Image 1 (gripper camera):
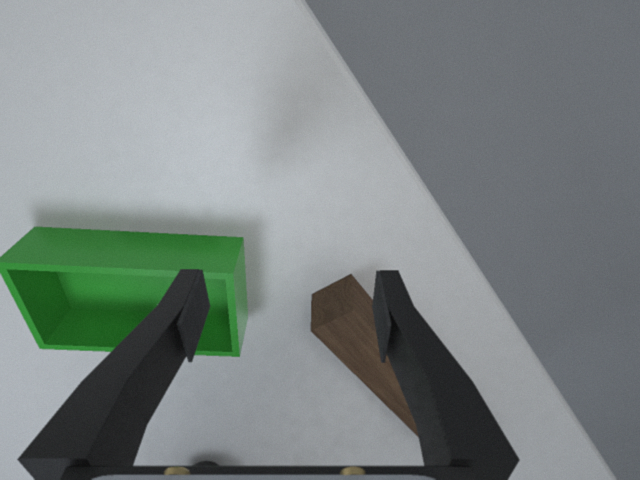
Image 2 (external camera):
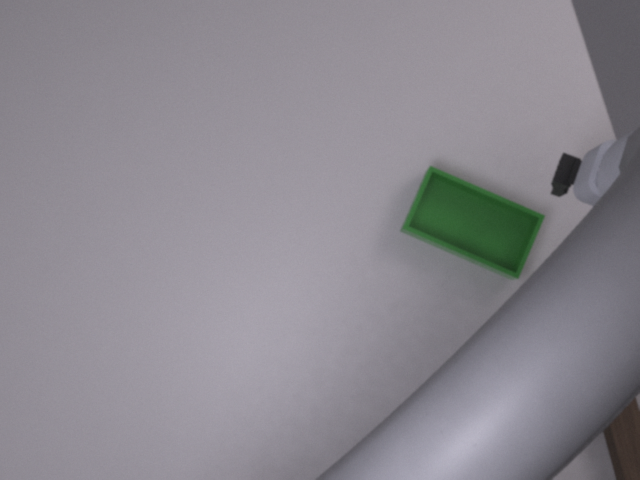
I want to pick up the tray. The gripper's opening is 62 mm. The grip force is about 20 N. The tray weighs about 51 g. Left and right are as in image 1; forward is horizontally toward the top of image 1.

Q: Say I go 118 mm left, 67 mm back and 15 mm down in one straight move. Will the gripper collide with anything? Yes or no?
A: No
